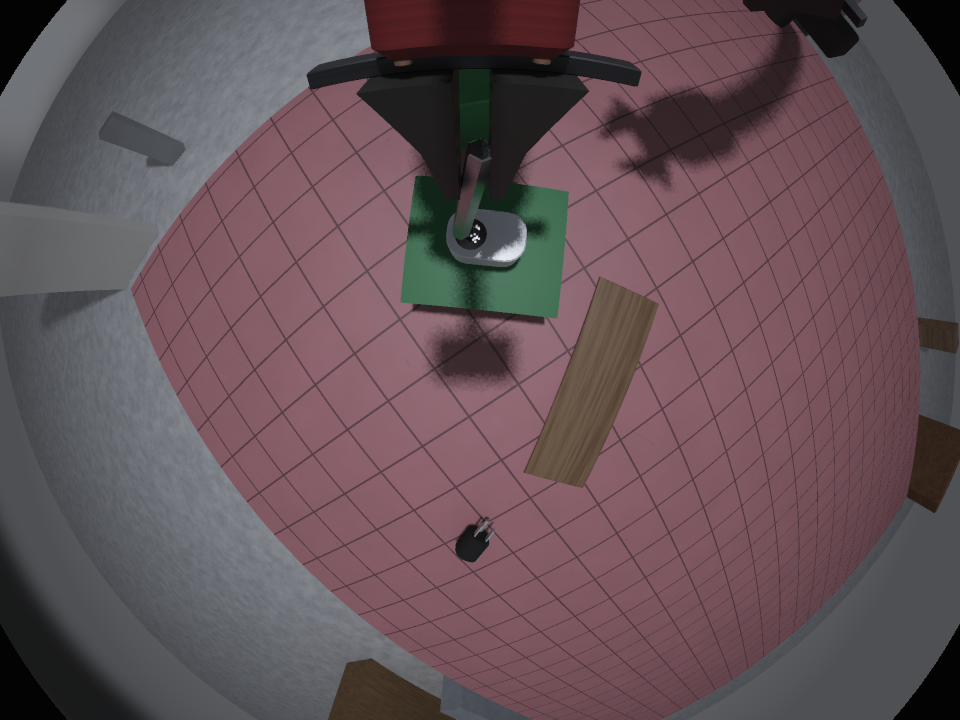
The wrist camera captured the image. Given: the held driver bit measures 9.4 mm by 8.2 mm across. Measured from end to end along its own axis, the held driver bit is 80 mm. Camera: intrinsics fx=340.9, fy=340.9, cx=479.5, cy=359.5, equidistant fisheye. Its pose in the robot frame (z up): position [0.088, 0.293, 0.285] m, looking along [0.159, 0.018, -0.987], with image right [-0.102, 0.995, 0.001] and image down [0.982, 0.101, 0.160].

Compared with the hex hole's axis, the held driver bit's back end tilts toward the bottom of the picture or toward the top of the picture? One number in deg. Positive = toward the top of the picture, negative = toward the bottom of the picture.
+7

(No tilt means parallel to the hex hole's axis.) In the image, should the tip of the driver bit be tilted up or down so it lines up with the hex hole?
up

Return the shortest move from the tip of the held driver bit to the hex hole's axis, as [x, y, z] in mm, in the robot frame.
[-5.1, 4.0, 0.0]

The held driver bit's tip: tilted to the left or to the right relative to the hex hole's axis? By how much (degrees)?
left, 7 degrees

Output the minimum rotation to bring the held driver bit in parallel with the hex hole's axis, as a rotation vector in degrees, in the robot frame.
[7, 7, 0]

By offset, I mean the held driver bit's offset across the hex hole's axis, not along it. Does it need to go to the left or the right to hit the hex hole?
right

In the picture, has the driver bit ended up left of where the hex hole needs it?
Yes

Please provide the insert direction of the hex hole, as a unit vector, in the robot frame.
[0.00, 0.00, -1.00]

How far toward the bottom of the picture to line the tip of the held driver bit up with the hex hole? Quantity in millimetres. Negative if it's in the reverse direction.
-4.7

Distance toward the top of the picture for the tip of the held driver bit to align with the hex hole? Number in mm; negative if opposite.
+4.7

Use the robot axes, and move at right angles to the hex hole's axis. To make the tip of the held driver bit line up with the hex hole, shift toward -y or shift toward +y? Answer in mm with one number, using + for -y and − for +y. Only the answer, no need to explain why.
-4.0

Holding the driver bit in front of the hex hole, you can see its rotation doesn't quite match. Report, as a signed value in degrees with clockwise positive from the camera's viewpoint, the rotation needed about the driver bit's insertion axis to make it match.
+6 degrees

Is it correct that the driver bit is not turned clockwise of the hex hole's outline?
Yes
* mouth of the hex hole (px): [470, 233]
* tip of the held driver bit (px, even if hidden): [460, 232]
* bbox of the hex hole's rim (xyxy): [462, 226, 478, 241]
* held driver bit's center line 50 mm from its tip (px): [470, 190]

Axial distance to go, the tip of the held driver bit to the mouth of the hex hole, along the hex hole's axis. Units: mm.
Hard to tell from nearly end-on: probably 22 to 43 mm. A look from the side would help.
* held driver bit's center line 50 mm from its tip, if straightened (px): [453, 204]
